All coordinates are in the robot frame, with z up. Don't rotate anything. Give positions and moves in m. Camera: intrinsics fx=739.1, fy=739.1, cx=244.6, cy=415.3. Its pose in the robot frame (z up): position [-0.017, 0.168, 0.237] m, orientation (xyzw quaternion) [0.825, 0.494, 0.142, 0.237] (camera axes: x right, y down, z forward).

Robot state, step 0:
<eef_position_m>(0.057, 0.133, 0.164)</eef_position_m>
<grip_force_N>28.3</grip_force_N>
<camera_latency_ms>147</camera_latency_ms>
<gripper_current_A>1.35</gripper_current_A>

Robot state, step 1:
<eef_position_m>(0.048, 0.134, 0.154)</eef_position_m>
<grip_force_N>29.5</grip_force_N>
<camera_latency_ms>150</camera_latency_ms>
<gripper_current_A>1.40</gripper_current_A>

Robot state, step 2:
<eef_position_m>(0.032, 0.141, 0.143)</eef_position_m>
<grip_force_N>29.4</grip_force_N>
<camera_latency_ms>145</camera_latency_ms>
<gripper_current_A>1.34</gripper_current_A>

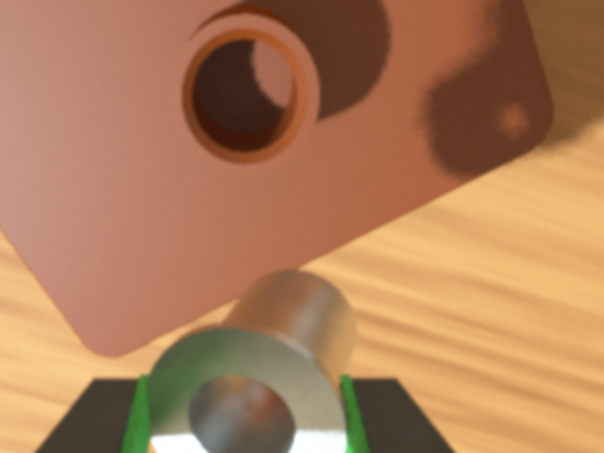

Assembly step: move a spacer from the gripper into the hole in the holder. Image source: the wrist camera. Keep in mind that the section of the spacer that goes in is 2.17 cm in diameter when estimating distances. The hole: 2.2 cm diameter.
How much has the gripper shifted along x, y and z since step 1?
(-0.016, 0.007, -0.011)

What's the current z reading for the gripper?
0.143
